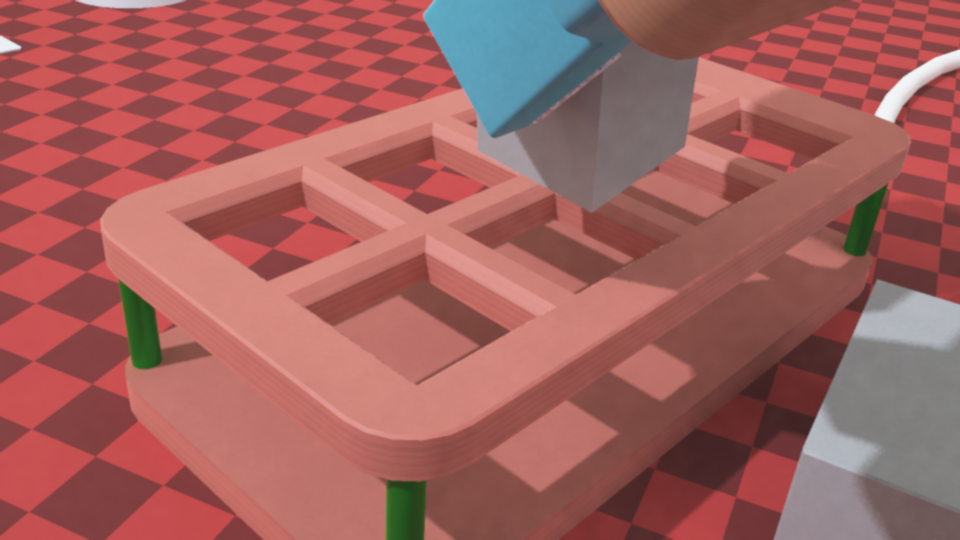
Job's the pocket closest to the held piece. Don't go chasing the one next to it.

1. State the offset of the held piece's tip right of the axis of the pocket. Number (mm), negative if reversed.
1.0
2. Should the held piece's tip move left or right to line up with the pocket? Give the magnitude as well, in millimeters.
left, 1.0 mm
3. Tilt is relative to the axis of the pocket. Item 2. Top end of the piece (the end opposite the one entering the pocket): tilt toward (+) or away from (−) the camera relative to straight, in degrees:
10.2°
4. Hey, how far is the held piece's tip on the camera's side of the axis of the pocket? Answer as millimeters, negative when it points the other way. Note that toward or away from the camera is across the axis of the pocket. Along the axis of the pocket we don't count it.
-0.2
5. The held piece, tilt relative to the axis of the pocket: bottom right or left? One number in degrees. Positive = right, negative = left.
2.8
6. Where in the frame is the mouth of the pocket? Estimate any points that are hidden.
[564, 230]
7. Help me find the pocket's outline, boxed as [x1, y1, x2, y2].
[462, 184, 665, 285]
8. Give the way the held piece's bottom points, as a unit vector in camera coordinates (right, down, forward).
[0.01, 0.75, 0.66]
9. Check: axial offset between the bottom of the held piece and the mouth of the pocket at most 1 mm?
no
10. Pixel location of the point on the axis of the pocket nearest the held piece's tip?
[574, 150]
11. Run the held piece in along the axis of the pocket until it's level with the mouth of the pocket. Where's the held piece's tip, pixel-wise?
[570, 230]
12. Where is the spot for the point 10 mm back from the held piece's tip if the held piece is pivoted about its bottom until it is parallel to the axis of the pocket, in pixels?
[589, 88]
